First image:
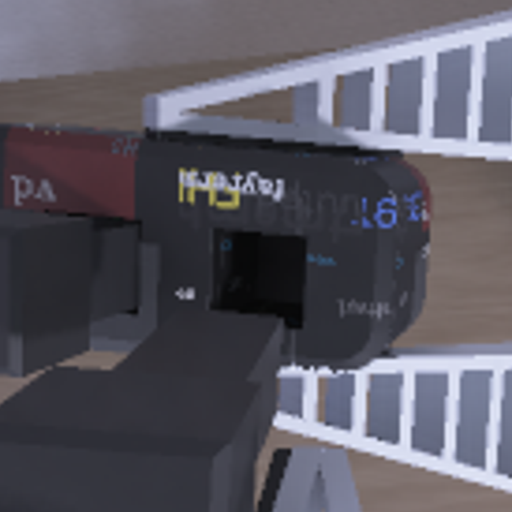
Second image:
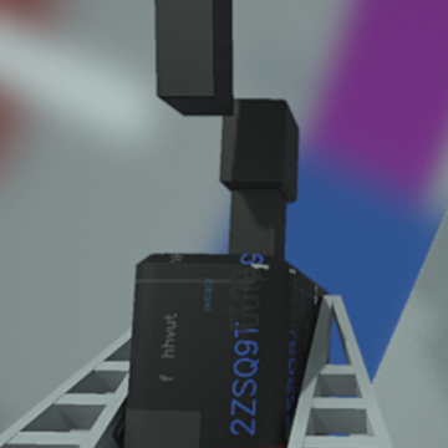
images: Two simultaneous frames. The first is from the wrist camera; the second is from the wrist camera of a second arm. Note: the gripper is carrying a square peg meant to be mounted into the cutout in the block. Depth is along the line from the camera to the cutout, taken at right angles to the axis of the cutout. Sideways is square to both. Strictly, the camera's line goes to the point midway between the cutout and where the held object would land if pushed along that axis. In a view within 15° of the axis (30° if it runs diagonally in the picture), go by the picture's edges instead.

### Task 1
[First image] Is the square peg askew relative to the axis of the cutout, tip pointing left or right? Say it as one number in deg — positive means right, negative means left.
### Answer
-7
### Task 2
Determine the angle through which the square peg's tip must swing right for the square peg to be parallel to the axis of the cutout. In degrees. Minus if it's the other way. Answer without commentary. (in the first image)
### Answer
7
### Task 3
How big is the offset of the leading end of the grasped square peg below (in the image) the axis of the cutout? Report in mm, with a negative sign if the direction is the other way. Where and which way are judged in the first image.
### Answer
6
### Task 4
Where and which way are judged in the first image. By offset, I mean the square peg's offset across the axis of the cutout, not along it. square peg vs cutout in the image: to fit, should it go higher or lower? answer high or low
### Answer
high
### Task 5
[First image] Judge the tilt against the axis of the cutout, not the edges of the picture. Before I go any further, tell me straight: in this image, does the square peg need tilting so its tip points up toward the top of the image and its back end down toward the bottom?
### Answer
No
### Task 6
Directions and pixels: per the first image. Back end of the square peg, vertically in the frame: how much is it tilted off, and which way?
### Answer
2°, down
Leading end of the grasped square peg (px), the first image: (229, 361)
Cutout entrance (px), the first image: (257, 279)
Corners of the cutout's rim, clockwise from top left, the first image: (212, 227), (306, 237), (301, 329), (209, 320)
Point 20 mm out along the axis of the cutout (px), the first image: (217, 294)
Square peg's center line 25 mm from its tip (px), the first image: (197, 407)
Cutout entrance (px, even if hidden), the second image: (226, 267)
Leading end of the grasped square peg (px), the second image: (197, 107)
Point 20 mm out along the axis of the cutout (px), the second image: (230, 169)
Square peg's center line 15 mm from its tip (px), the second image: (196, 29)
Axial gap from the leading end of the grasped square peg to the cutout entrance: 31 mm
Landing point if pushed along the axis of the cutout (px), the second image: (188, 263)
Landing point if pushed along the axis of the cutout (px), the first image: (289, 326)
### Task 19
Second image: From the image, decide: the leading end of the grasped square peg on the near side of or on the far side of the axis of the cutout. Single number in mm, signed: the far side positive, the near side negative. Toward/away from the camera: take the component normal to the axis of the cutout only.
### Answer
-2
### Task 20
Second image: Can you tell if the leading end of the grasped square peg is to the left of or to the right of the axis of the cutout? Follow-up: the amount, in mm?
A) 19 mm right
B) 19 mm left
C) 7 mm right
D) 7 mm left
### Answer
D
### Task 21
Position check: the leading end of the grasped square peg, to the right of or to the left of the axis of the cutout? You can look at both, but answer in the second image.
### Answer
Left
